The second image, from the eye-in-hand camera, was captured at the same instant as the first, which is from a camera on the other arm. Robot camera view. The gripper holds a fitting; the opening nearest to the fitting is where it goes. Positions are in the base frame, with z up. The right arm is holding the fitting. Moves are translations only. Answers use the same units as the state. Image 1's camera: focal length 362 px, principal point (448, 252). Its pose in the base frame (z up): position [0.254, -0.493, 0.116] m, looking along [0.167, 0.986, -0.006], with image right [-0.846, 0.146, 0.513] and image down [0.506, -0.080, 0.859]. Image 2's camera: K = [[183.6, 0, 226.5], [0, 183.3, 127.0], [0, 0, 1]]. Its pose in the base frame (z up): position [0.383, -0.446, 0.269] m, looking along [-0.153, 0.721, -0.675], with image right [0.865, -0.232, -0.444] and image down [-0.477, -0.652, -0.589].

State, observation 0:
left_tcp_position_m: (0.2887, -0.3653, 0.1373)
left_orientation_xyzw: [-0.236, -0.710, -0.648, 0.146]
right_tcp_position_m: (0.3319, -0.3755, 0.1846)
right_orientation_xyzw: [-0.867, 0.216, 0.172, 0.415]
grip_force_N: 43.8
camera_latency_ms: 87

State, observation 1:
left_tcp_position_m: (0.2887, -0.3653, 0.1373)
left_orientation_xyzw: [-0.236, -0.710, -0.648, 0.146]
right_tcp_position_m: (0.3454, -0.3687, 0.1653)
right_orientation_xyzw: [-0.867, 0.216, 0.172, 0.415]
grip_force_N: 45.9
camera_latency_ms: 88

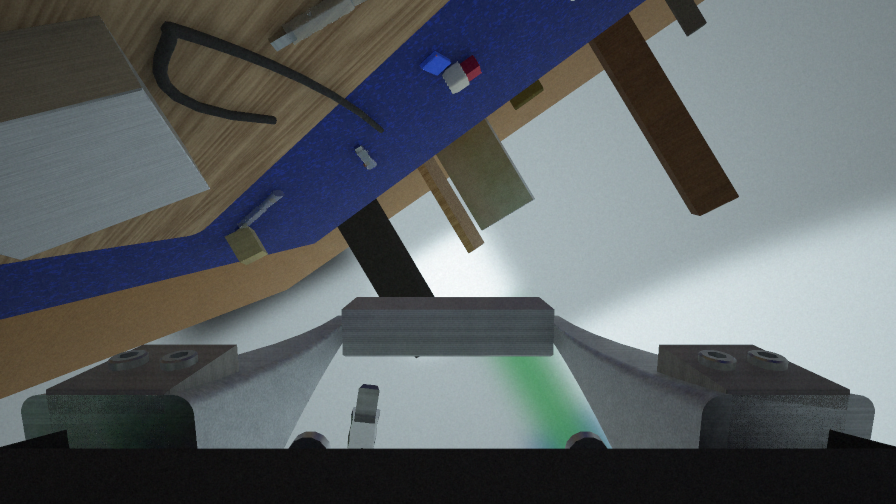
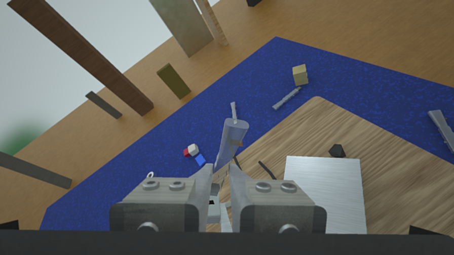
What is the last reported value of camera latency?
88 ms
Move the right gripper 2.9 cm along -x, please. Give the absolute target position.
(0.3164, -0.3687, 0.1653)
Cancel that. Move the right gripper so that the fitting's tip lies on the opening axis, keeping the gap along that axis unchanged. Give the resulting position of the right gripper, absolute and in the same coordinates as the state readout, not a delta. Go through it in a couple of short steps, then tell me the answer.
Now at (0.3454, -0.3687, 0.1653)
Move by (-0.0015, 0.0008, 0.0009)
x: 0.3454 - 0.0015 = 0.3439
y: -0.3687 + 0.0008 = -0.3679
z: 0.1653 + 0.0009 = 0.1662
=> (0.3439, -0.3679, 0.1662)
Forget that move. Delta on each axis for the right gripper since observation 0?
(0.0135, 0.0068, -0.0193)
